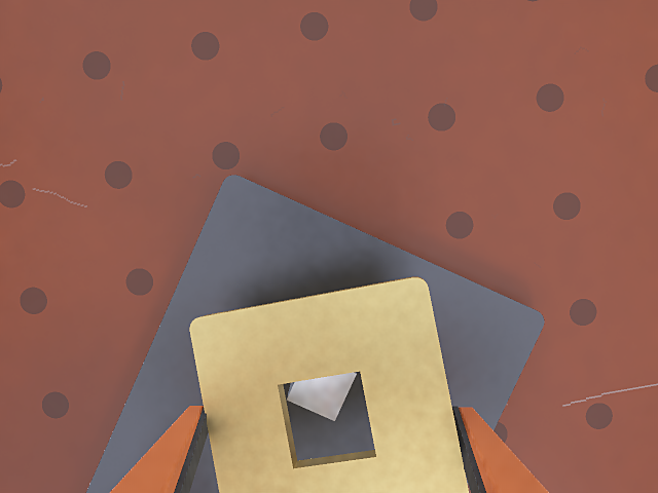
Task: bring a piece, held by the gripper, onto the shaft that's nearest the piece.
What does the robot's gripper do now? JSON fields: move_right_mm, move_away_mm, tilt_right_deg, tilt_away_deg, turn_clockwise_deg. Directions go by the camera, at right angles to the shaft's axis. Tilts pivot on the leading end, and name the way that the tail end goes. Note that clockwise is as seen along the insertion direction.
{"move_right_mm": -2.0, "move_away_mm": -3.3, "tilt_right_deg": 8, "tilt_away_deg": 3, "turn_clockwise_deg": 36}
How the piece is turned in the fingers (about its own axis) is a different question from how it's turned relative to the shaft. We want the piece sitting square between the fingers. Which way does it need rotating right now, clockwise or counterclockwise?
It needs rotating clockwise, by 11°.
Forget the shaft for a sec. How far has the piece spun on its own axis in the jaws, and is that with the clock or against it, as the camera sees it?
11 degrees against the clock
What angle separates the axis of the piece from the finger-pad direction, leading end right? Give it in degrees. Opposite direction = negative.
8
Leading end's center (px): [329, 414]
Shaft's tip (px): [321, 386]
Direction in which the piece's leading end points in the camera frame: [0.14, 0.01, 0.99]
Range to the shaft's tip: 12.7 cm
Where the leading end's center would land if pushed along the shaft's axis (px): [329, 401]
